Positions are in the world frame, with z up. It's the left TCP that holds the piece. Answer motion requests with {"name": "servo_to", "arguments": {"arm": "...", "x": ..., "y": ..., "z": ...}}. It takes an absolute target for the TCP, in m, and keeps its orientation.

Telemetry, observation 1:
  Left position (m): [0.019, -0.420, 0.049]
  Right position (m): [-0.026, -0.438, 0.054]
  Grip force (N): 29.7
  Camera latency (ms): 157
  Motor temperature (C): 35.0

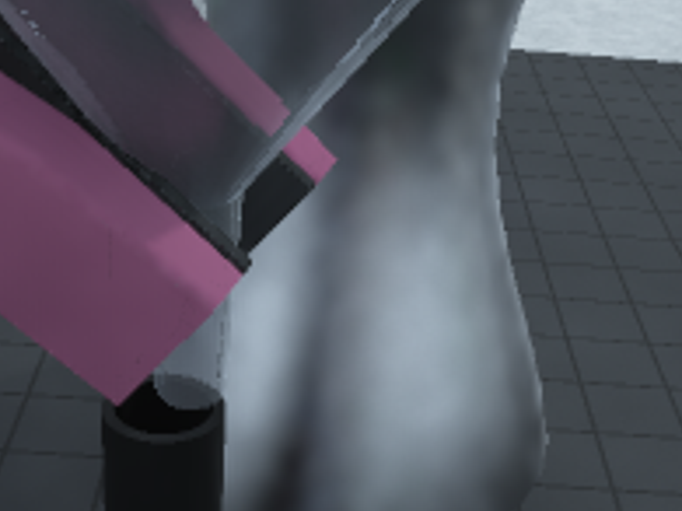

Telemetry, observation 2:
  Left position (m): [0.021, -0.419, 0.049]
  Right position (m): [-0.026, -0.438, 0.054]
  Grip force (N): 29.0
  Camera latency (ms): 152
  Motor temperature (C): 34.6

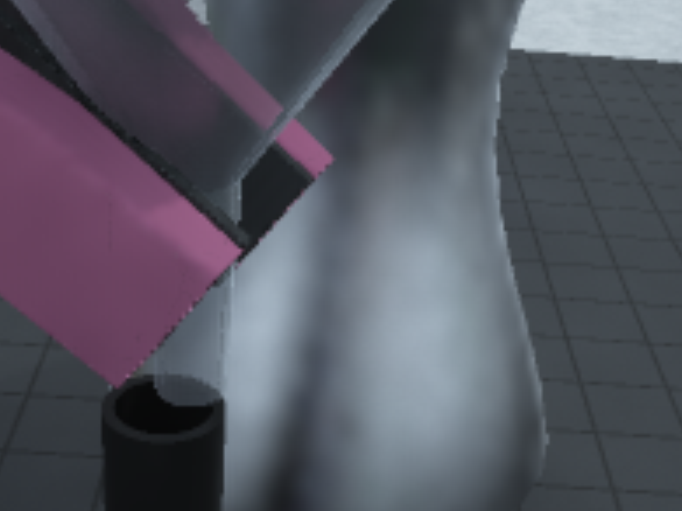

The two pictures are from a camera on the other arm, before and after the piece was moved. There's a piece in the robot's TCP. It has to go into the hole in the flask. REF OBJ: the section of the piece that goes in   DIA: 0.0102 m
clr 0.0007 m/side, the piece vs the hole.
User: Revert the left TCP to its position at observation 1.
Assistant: {"name": "servo_to", "arguments": {"arm": "left", "x": 0.019, "y": -0.420, "z": 0.049}}
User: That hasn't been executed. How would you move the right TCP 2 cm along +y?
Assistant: {"name": "servo_to", "arguments": {"arm": "right", "x": -0.026, "y": -0.418, "z": 0.054}}
